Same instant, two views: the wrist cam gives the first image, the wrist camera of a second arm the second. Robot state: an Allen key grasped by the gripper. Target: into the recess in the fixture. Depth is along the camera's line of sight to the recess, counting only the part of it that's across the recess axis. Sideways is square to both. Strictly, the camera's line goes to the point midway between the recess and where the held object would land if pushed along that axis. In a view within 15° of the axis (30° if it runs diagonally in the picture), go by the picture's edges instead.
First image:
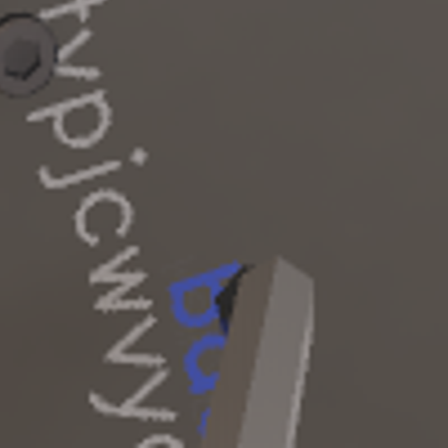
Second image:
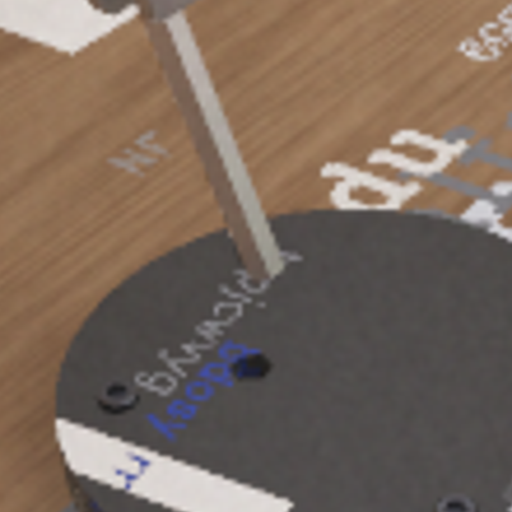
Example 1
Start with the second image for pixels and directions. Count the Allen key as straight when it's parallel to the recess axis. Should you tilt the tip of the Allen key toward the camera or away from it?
away

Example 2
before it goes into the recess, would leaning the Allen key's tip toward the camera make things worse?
yes

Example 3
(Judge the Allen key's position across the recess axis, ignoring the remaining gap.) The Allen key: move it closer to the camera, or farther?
Closer

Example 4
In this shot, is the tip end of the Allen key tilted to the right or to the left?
It's tilted to the right.

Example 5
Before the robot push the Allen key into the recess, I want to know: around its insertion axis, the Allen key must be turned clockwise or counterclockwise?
Counterclockwise

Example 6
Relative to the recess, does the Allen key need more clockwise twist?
No.

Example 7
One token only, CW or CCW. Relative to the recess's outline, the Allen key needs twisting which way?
CCW

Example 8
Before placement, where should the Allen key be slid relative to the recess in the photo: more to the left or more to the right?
It should be slid more to the left.

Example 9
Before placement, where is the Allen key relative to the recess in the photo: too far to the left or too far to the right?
It's too far to the right.
